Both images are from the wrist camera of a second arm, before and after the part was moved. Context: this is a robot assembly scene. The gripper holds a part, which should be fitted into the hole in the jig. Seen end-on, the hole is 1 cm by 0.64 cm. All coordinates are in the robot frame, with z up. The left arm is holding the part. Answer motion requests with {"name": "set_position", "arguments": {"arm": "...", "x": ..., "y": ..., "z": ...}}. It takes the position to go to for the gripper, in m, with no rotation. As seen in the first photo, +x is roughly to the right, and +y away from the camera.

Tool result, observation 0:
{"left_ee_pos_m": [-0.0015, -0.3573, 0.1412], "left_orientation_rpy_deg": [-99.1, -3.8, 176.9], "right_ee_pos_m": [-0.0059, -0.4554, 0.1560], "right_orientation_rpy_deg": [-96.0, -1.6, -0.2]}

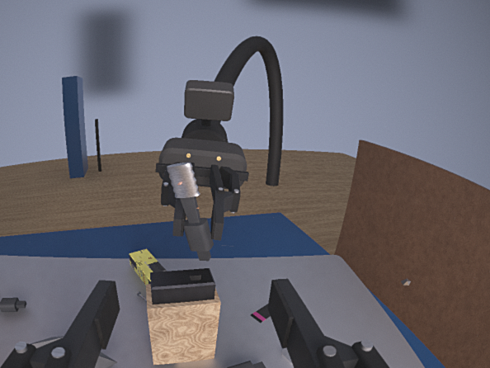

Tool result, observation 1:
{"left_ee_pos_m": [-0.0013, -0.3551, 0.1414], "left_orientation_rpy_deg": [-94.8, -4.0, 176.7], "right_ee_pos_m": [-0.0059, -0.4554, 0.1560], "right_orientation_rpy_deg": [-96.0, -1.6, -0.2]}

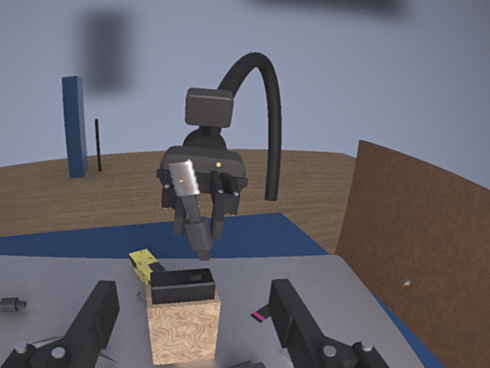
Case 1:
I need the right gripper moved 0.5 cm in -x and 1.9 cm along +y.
{"name": "set_position", "arguments": {"arm": "right", "x": -0.0109, "y": -0.4364, "z": 0.1560}}
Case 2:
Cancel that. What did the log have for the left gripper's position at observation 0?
[-0.0015, -0.3573, 0.1412]
